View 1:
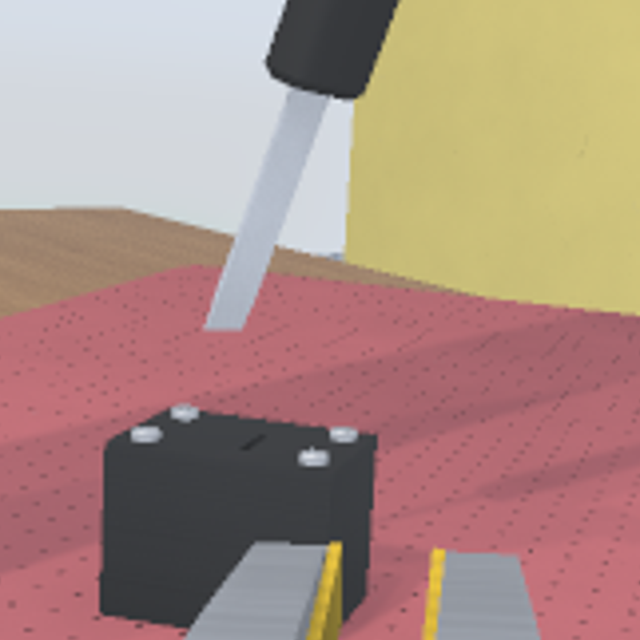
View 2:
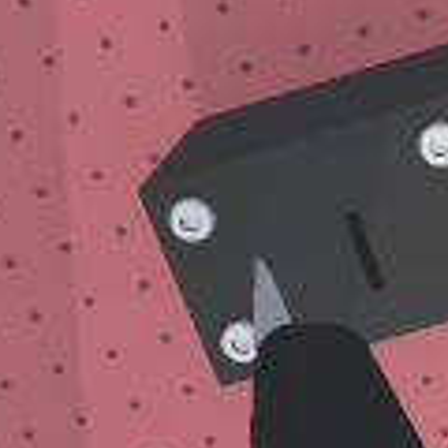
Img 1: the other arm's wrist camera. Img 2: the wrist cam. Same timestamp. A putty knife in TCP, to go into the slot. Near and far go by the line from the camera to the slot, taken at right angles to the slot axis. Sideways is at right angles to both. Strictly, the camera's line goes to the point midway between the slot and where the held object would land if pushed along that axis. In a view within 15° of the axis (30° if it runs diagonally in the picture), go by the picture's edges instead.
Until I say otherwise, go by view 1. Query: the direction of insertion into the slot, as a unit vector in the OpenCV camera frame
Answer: [-0.08, 0.98, 0.17]
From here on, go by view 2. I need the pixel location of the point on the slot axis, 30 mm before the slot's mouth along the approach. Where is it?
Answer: (327, 337)
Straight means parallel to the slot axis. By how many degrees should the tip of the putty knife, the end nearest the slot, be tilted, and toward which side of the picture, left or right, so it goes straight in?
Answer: 12° to the right
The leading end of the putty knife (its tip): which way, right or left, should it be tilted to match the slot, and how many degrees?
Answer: Right, 12°
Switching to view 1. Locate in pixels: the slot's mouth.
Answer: (254, 442)
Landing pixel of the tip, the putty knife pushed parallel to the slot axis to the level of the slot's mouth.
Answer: (218, 431)
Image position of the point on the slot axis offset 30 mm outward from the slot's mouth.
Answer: (262, 289)
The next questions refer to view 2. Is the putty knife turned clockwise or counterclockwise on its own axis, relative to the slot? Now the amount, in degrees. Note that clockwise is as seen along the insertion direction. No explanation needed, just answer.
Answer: Clockwise, 24 degrees
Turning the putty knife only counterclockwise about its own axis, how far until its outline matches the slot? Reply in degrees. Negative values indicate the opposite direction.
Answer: 24
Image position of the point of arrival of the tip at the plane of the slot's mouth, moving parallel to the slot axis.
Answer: (287, 243)
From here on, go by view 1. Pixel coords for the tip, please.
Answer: (223, 329)
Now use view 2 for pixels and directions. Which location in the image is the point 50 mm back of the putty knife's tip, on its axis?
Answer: (306, 427)
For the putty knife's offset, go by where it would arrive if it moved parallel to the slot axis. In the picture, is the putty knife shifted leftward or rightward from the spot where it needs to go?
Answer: It's shifted leftward.
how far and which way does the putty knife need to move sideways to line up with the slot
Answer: 9.3 mm right
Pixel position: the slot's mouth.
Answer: (364, 252)
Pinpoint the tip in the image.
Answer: (256, 298)
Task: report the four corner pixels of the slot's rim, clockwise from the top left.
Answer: (342, 215), (356, 211), (386, 288), (372, 292)
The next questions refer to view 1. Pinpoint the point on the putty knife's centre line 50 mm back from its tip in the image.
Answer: (311, 88)
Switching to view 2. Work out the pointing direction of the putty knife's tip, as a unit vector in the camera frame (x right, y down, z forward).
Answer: [-0.28, -0.28, 0.92]
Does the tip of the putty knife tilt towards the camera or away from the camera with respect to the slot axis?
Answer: Away
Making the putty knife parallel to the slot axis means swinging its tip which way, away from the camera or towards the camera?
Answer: Towards
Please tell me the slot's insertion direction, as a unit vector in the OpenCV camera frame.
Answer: [0.01, -0.38, 0.92]
